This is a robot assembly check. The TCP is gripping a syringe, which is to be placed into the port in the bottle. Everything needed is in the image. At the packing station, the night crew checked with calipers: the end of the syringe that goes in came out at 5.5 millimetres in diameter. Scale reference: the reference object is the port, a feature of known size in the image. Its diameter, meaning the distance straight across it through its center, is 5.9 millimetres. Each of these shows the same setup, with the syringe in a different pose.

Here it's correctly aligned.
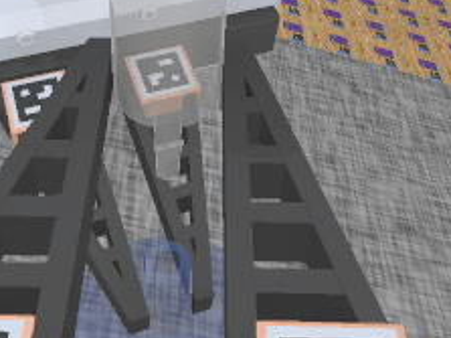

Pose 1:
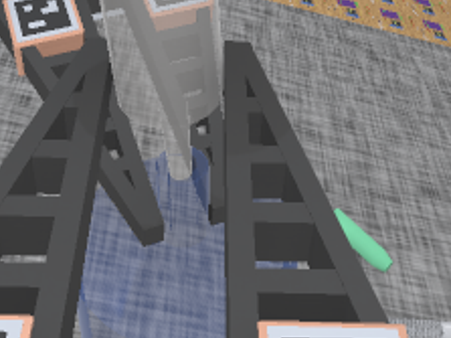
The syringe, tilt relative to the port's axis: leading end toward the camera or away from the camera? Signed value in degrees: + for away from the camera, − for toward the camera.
0.0
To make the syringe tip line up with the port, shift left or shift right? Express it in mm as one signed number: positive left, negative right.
0
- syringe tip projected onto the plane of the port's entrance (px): (181, 177)

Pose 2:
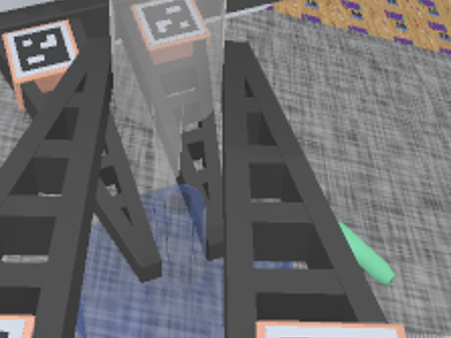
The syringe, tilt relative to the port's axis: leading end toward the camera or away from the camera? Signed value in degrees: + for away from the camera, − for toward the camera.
+0.2
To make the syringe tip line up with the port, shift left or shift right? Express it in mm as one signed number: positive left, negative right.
-2
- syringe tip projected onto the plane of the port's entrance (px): (169, 206)
